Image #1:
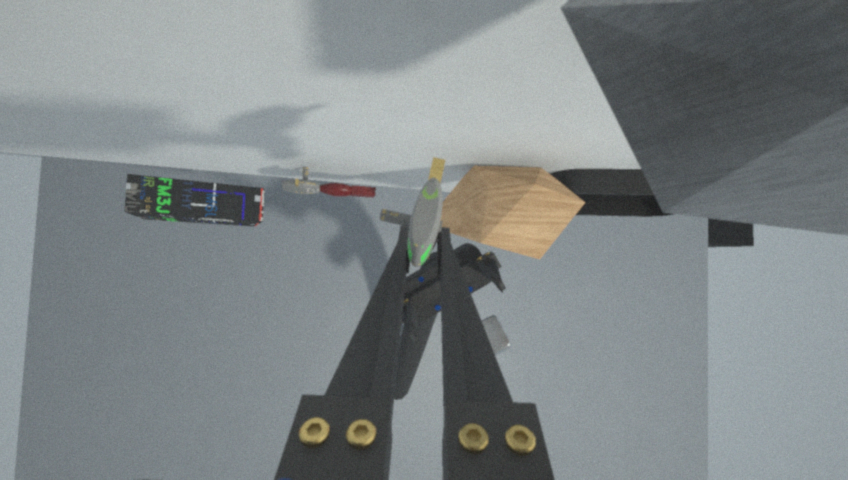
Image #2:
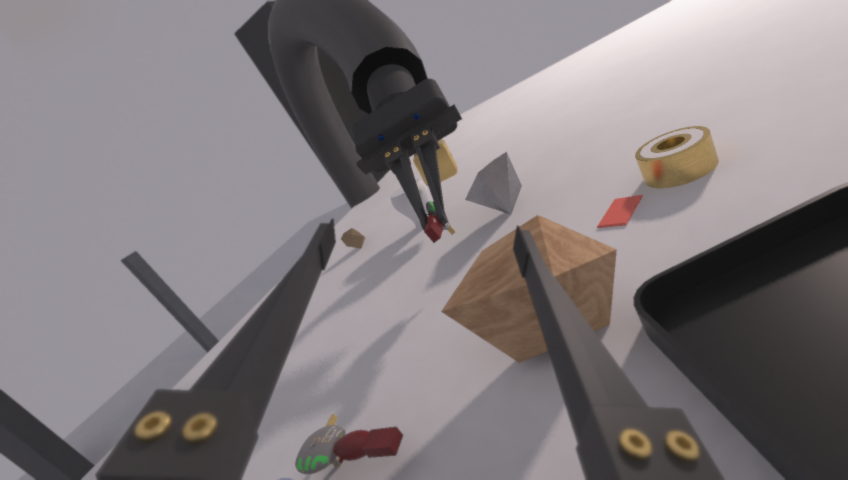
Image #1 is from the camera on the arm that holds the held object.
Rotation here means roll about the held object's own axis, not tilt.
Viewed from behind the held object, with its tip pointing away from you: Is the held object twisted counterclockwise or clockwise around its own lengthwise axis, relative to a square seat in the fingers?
Clockwise
